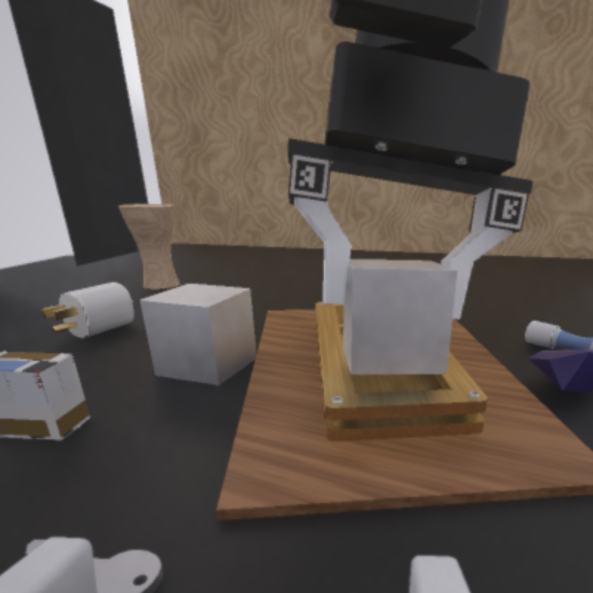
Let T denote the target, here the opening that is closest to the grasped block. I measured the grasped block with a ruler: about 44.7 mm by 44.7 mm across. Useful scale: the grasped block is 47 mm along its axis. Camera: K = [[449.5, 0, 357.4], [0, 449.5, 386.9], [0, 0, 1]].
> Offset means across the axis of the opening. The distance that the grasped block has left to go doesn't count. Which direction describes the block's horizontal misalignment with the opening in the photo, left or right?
Left

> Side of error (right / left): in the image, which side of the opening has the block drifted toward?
Left

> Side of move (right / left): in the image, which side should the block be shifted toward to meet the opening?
Right

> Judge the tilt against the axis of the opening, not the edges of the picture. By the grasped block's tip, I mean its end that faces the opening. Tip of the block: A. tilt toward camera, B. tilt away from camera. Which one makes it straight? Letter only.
B
